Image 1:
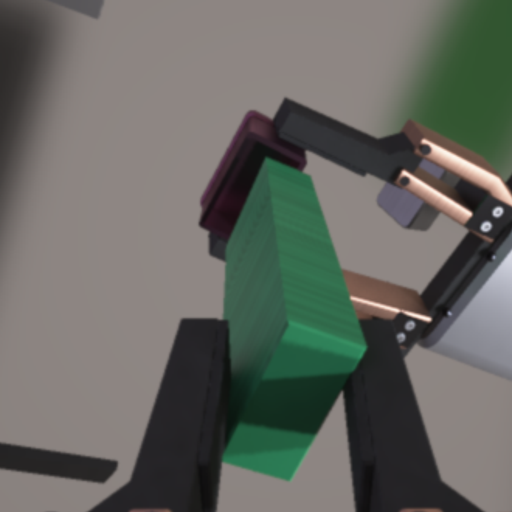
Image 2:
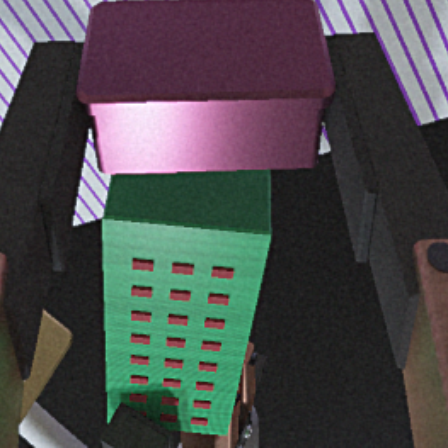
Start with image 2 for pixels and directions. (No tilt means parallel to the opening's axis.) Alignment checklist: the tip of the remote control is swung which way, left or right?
right

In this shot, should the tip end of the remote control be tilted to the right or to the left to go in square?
It should be tilted to the left.

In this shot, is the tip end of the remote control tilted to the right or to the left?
It's tilted to the right.

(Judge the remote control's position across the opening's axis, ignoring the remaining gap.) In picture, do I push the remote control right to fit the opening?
Yes

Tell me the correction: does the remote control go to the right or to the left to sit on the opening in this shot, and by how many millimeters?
To the right, 4.4 millimeters

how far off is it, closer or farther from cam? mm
closer, 4.8 mm
